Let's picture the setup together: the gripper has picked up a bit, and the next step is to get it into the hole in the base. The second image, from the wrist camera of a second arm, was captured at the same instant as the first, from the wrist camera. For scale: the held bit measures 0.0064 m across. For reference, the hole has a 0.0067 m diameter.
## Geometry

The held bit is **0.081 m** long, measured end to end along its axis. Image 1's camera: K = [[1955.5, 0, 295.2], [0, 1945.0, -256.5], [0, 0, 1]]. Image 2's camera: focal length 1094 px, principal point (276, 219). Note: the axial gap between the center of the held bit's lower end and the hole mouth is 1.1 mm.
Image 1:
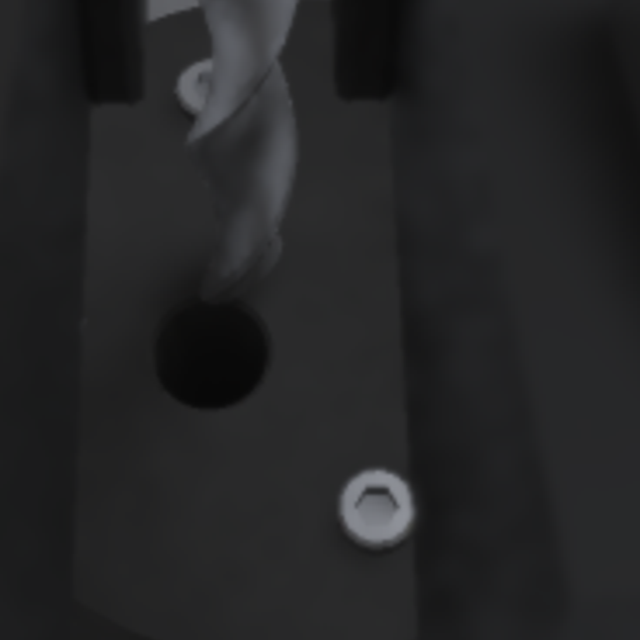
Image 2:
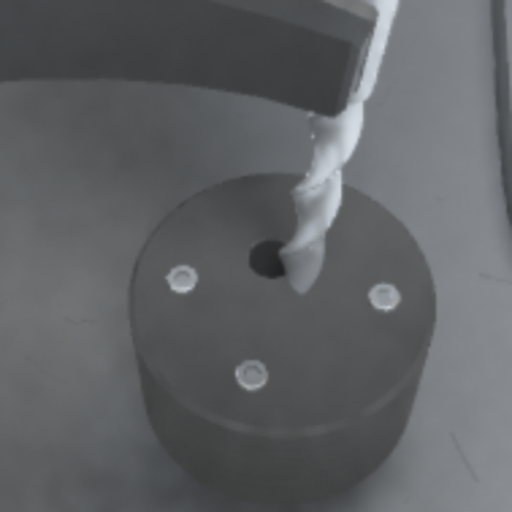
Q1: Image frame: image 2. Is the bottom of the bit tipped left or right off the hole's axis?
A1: left

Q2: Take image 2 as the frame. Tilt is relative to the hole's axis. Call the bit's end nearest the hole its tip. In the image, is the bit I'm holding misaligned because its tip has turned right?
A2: No

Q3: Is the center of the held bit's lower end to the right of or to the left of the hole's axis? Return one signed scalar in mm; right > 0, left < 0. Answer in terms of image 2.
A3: 3.7

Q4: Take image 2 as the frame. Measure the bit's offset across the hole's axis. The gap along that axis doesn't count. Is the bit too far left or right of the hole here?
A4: right

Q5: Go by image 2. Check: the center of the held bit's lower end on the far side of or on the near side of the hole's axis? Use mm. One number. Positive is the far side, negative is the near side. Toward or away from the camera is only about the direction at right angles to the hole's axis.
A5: -3.5

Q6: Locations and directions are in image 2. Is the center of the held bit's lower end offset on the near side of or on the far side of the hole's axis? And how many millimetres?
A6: near side, 3.5 mm

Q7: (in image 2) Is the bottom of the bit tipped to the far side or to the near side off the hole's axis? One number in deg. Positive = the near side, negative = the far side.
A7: -4

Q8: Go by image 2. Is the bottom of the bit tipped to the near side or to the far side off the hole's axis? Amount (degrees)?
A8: far side, 4 deg
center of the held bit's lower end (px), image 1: (241, 268)
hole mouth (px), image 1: (210, 352)
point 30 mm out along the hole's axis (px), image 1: (174, 77)
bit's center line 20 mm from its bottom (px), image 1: (239, 58)
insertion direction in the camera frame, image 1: [0.02, 0.67, 0.74]
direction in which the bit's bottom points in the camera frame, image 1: [-0.01, 0.74, 0.67]
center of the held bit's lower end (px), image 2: (296, 274)
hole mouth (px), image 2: (271, 257)
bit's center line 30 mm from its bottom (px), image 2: (324, 159)
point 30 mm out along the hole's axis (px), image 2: (276, 125)
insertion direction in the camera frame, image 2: [-0.02, 0.58, 0.82]
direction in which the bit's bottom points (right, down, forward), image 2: [-0.10, 0.51, 0.86]
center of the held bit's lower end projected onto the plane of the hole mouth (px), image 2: (296, 278)
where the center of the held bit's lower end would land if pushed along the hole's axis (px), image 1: (242, 277)

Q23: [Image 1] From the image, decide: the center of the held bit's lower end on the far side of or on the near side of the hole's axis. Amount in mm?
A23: far side, 4.5 mm

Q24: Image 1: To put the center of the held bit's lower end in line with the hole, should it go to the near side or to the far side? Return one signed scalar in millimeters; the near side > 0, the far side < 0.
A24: 4.5
